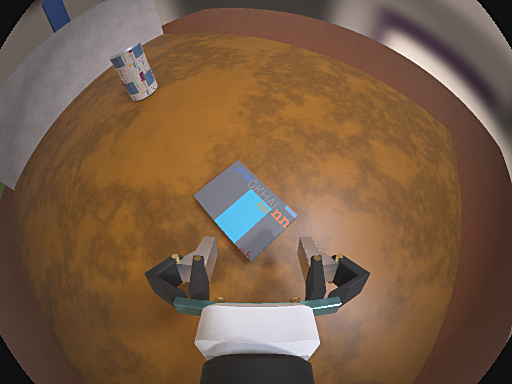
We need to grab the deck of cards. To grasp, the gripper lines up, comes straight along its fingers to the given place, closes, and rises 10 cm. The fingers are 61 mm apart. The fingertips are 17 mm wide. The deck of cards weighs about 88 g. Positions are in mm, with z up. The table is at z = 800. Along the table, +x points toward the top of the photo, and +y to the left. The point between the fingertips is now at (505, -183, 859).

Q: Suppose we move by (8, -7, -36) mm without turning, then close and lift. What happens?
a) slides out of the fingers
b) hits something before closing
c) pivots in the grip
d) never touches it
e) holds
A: a
